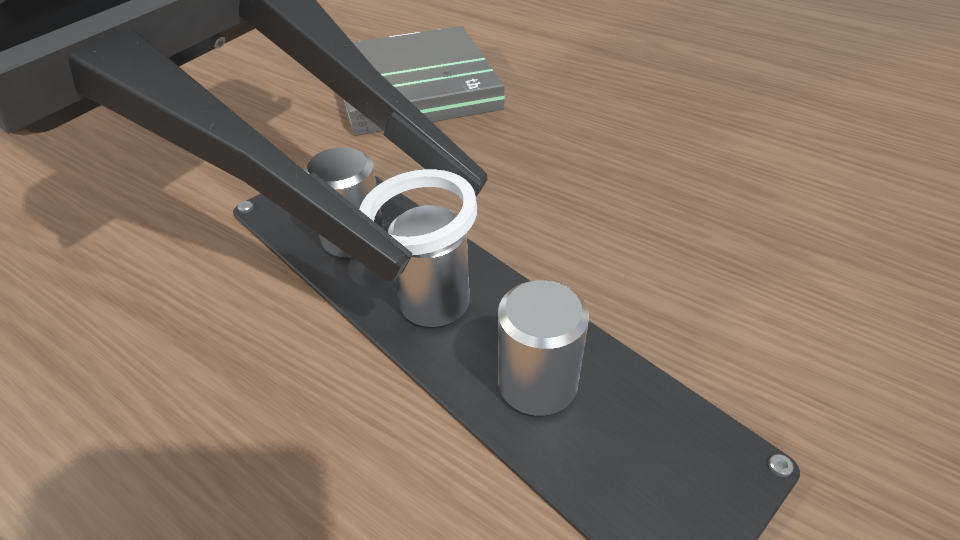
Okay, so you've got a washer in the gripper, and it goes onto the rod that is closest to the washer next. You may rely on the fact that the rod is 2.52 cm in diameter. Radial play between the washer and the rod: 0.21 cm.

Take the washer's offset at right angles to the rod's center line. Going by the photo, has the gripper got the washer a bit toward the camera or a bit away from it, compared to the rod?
A bit away from the camera, 2.1 mm.
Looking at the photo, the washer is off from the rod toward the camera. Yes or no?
No
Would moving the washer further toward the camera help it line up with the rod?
Yes
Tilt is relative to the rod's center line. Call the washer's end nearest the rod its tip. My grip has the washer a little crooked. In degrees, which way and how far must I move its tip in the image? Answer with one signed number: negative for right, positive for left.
6°
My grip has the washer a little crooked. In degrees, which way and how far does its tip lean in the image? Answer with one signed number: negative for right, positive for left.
-6°
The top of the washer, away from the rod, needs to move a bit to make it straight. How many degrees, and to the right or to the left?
6° to the right
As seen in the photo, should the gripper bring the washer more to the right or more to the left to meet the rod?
It should bring it more to the right.
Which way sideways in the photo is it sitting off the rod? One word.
left
